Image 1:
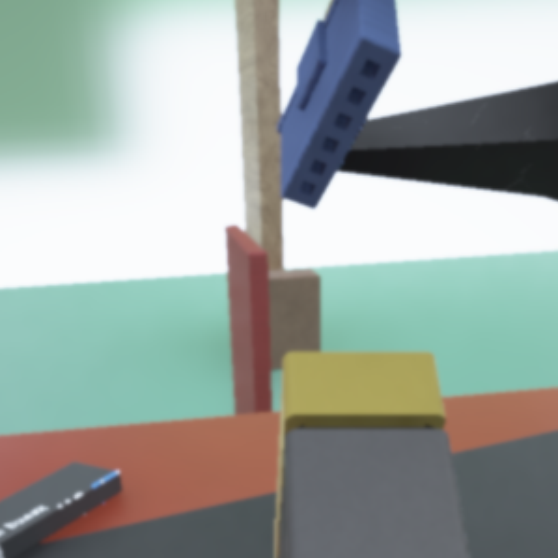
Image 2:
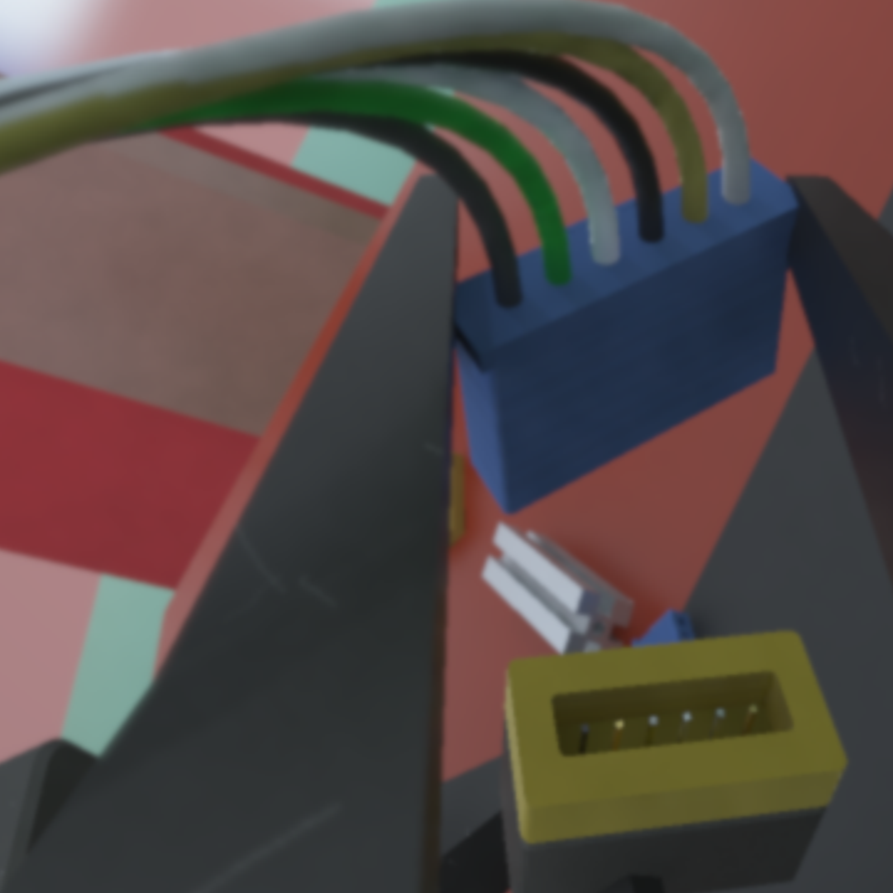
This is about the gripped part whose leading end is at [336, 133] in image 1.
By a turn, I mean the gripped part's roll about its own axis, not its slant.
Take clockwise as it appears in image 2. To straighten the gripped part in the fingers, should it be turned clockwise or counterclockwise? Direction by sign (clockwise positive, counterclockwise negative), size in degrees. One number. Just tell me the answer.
+28
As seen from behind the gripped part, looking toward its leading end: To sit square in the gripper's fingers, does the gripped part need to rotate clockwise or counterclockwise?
clockwise
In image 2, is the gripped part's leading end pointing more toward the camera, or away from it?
away
